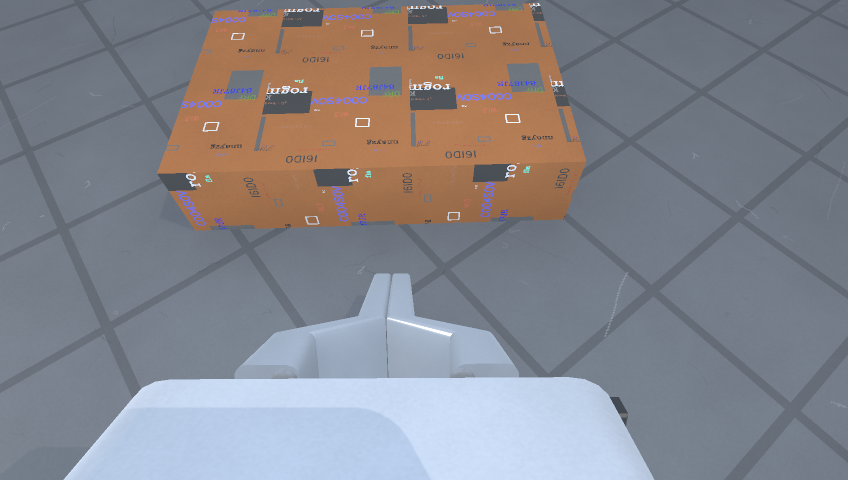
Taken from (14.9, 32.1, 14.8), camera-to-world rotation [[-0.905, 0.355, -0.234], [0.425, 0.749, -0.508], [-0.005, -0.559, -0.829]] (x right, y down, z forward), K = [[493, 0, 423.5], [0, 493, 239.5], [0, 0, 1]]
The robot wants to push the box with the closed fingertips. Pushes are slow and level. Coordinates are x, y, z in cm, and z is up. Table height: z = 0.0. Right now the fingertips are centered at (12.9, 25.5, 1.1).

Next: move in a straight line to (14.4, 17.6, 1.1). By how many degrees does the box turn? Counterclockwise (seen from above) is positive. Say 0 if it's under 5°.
-23
